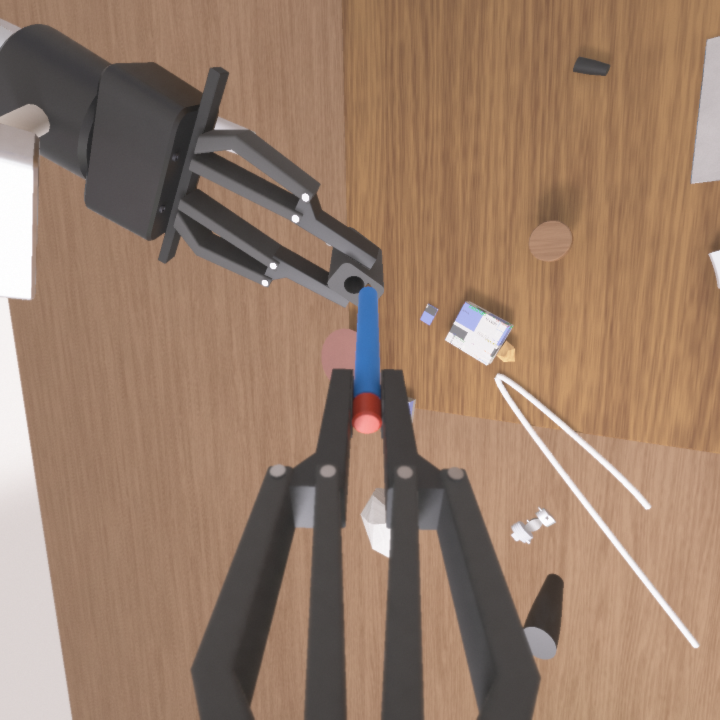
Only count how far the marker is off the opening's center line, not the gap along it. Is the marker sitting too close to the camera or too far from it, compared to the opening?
Too close
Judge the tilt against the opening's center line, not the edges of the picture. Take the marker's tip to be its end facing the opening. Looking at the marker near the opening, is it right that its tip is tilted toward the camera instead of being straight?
No
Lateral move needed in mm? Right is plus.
-9 mm
